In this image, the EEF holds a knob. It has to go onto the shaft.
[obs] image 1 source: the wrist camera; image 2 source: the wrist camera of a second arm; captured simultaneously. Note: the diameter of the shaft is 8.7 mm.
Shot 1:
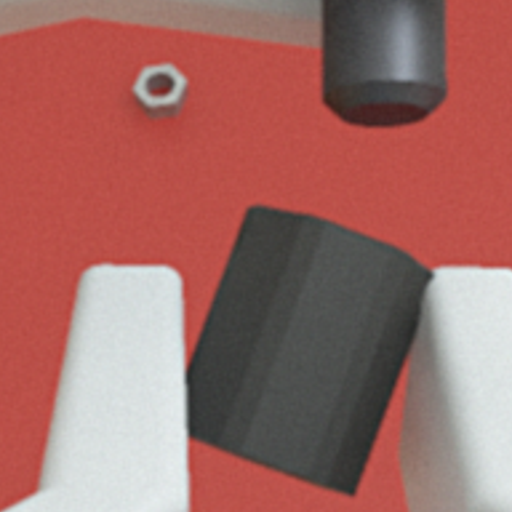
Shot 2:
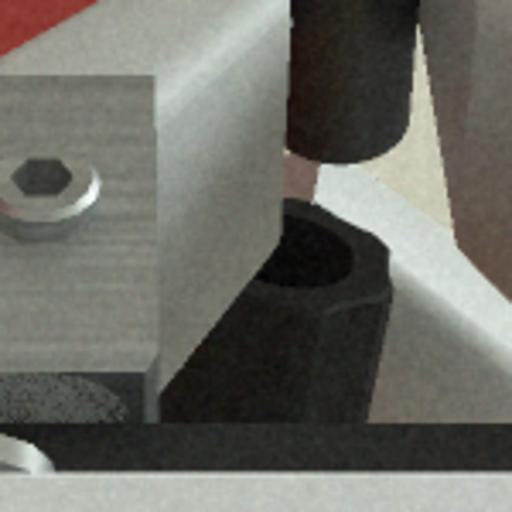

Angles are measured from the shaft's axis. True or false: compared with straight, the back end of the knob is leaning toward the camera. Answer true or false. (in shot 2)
true
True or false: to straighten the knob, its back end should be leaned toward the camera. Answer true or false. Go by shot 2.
false
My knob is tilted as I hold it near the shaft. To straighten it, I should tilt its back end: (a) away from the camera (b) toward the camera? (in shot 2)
a
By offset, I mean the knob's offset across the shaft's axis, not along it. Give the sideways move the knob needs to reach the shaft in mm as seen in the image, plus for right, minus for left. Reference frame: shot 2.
+2.9 mm
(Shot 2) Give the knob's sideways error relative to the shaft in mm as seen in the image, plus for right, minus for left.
-2.9 mm
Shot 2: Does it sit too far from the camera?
No.
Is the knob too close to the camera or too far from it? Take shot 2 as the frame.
Too close
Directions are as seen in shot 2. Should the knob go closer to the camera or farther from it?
Farther
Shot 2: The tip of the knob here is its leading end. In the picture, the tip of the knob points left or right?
right
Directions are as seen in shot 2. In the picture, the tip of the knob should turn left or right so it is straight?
left
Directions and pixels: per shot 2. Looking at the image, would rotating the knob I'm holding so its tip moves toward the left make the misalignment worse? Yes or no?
No
